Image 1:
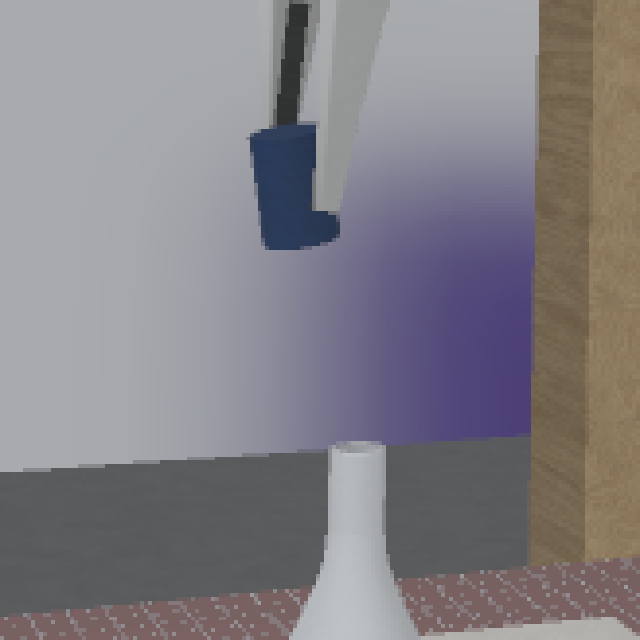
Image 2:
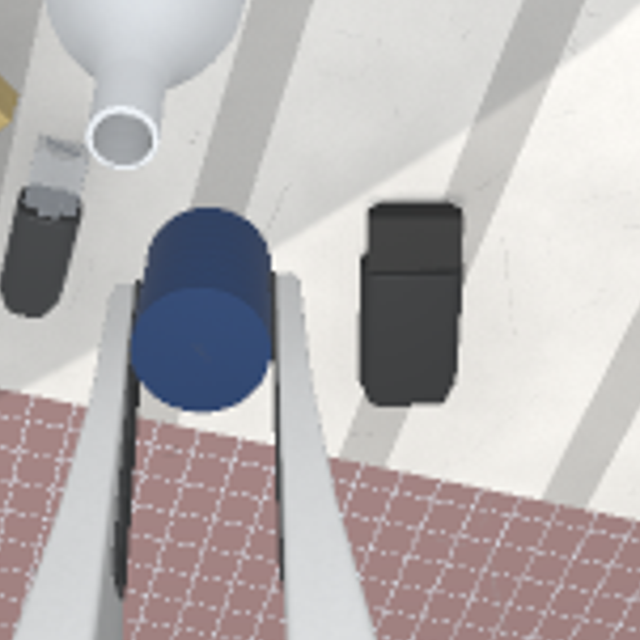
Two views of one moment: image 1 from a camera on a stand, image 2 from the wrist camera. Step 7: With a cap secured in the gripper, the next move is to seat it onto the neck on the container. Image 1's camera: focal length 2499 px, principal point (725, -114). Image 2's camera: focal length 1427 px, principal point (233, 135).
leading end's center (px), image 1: (301, 240)
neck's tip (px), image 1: (357, 447)
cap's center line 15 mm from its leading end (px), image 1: (291, 159)
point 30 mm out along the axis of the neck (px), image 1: (361, 278)
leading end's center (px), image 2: (209, 263)
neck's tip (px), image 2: (122, 139)
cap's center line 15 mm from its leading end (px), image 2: (202, 326)
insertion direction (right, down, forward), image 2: [0.01, -0.51, 0.86]
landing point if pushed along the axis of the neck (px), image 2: (215, 107)
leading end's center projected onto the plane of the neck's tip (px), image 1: (298, 438)
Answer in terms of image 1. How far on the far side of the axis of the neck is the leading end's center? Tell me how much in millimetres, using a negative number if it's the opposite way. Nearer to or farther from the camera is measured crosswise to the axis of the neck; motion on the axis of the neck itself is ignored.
+8
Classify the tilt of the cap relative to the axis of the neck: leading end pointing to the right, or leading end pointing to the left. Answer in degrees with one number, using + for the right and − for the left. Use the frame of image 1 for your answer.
+8
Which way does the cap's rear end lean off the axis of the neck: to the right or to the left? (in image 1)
left
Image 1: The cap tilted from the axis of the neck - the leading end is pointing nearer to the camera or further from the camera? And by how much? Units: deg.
6° further
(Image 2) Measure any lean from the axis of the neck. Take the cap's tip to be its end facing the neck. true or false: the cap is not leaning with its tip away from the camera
false
